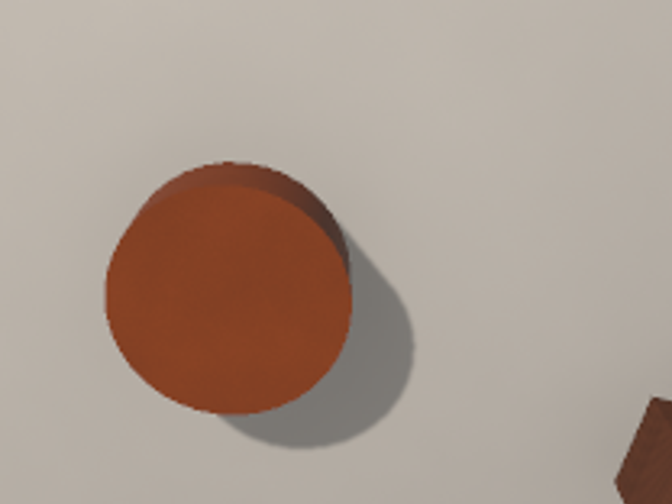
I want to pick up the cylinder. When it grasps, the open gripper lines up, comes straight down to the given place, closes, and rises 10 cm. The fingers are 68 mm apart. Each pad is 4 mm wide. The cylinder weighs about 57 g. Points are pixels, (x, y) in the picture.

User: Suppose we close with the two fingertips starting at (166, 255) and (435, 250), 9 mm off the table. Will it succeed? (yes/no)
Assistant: no
